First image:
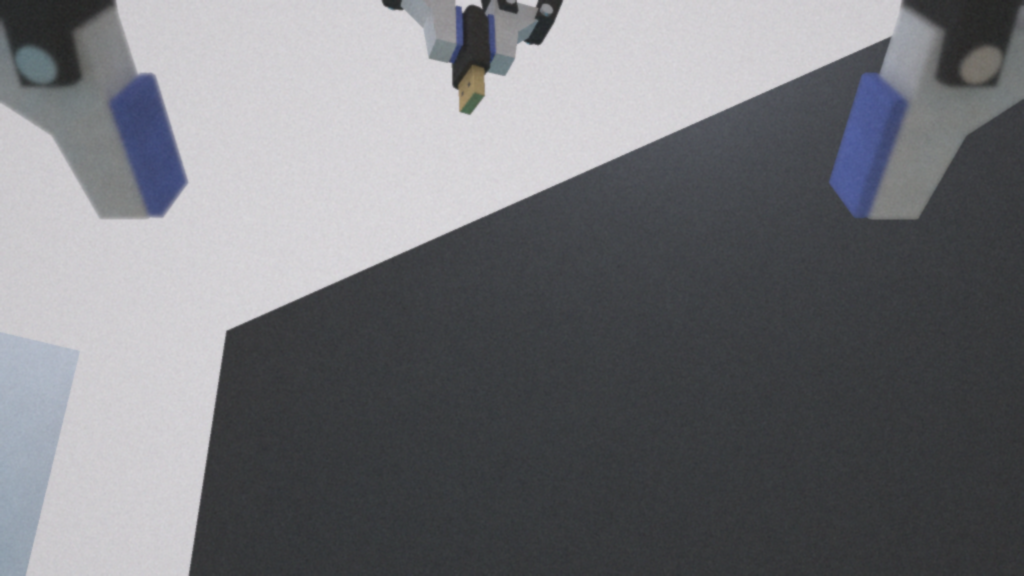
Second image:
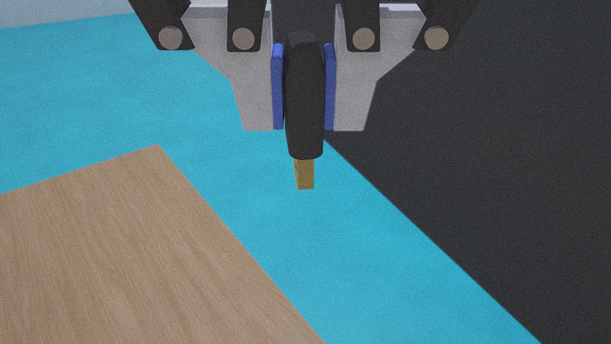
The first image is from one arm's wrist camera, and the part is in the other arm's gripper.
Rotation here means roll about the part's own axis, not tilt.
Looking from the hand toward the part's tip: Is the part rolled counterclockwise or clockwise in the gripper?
counterclockwise

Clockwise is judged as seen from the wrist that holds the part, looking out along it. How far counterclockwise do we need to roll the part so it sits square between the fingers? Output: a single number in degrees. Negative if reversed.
-7

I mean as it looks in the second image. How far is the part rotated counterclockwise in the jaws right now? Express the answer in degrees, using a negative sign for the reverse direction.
7
